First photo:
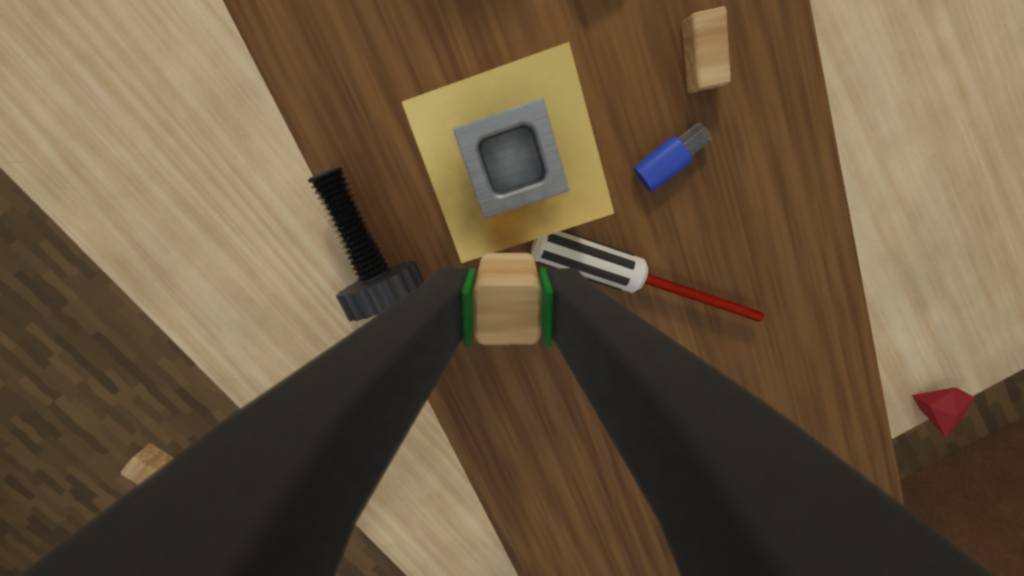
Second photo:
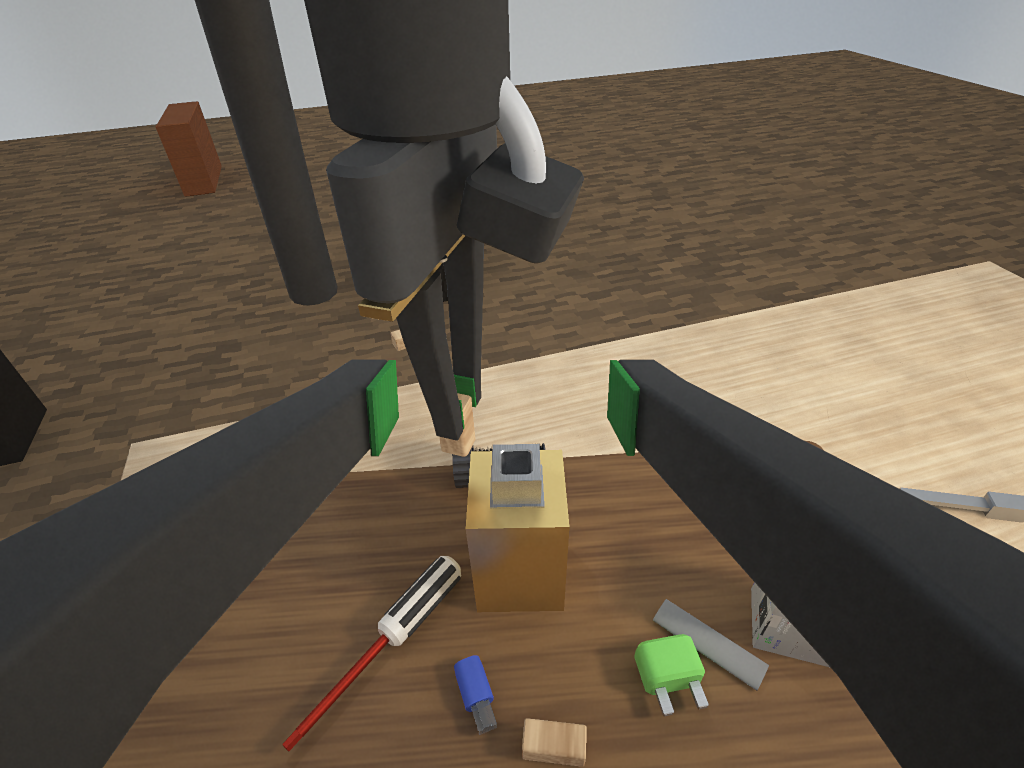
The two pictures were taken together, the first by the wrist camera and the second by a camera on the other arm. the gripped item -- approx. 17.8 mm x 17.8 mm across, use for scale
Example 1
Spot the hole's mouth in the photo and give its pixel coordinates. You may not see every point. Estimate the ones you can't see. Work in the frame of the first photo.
[512, 160]
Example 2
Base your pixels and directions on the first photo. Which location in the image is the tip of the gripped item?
[507, 278]
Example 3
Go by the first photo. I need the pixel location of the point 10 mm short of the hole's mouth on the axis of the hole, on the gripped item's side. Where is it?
[512, 161]
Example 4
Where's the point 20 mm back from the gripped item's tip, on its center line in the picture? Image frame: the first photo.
[507, 295]
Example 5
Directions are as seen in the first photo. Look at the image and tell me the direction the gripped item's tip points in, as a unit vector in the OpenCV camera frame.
[-0.02, -0.28, 0.96]
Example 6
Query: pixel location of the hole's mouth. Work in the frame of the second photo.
[516, 461]
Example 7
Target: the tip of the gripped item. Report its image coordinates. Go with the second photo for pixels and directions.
[458, 445]
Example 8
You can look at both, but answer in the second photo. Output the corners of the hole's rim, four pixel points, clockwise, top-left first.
[500, 450], [530, 449], [531, 473], [500, 473]
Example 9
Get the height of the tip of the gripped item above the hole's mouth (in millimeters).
1.3
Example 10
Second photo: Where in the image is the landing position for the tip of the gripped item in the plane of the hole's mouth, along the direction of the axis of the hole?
[458, 446]
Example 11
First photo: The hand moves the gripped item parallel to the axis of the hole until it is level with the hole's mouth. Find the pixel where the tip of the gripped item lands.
[507, 277]
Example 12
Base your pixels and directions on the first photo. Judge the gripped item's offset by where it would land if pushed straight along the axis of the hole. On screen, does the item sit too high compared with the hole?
No
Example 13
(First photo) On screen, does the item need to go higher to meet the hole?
Yes
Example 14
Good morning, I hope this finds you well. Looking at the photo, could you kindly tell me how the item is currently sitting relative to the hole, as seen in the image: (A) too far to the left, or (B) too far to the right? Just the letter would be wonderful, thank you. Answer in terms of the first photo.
A
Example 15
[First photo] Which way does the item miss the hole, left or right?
left
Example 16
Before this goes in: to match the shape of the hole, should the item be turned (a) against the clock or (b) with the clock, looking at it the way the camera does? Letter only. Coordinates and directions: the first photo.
a
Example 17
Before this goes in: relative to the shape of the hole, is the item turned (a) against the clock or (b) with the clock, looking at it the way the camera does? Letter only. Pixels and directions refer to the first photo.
b
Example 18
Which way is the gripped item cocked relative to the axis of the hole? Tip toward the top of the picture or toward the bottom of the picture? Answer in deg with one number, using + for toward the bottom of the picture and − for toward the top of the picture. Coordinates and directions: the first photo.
0
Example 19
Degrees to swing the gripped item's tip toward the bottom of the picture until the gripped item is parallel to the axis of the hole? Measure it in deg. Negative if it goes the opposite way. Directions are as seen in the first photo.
0
